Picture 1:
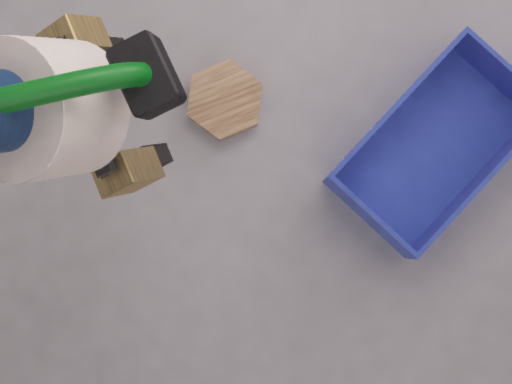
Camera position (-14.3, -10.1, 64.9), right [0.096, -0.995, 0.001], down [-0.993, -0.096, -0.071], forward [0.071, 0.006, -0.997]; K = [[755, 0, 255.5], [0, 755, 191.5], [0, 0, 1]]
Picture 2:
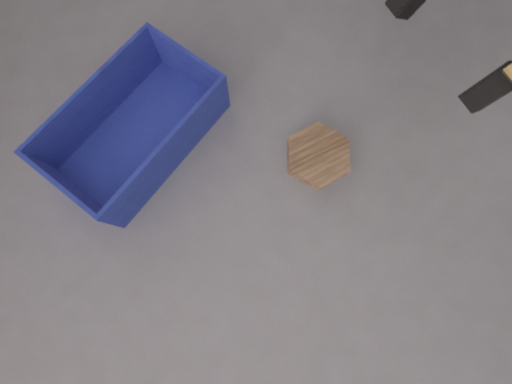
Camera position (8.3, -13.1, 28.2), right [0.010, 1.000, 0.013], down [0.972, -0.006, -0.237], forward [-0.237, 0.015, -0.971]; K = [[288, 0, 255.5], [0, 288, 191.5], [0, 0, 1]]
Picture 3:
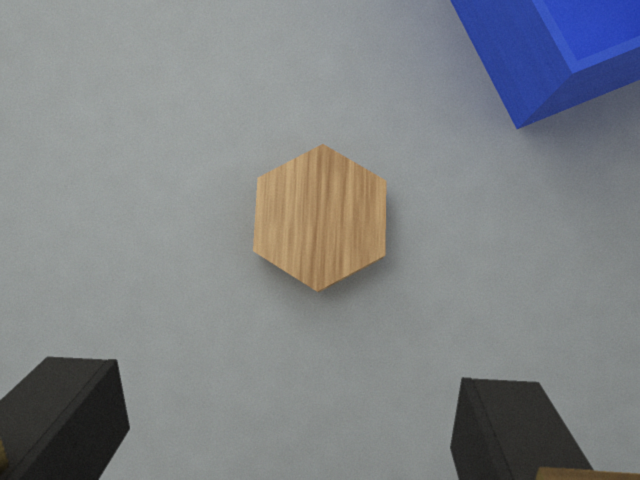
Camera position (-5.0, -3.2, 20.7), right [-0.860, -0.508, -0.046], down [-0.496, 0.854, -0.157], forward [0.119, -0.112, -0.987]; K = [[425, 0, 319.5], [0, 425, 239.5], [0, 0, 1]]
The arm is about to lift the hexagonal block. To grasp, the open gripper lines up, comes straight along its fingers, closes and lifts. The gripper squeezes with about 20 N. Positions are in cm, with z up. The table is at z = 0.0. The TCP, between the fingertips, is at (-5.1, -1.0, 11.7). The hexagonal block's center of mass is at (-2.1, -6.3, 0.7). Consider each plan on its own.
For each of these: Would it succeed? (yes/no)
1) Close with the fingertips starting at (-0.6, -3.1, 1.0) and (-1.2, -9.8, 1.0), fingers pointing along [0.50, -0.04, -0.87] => yes
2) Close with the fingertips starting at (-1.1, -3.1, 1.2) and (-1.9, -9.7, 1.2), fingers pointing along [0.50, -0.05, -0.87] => yes
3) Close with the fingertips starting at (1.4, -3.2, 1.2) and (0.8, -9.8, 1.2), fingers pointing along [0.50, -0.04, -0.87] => no
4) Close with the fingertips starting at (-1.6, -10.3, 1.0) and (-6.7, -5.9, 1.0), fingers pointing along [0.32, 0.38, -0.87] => no
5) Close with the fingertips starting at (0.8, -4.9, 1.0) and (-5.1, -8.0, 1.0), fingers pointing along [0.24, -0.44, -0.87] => yes
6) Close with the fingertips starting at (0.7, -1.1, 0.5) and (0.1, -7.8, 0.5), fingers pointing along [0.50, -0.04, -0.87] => no
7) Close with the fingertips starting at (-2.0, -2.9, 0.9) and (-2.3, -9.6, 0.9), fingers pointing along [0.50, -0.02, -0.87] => yes
